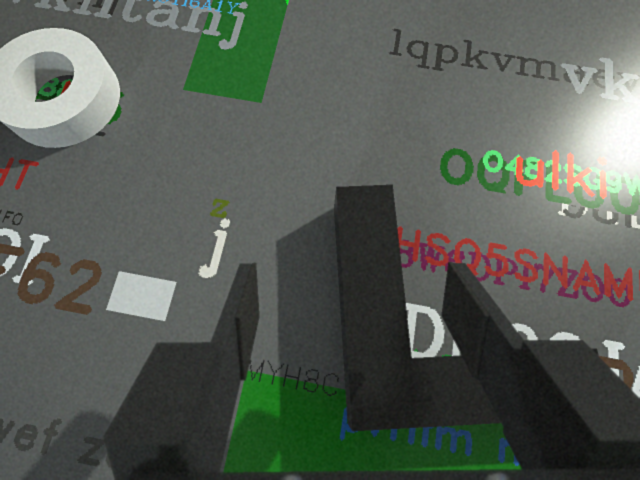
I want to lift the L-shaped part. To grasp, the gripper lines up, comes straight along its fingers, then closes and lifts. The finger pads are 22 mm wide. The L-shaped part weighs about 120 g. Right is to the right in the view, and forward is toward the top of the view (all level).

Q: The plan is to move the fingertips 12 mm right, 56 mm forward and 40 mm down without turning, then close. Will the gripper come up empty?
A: No

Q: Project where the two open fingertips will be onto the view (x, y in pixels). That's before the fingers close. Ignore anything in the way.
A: (298, 191) and (434, 191)
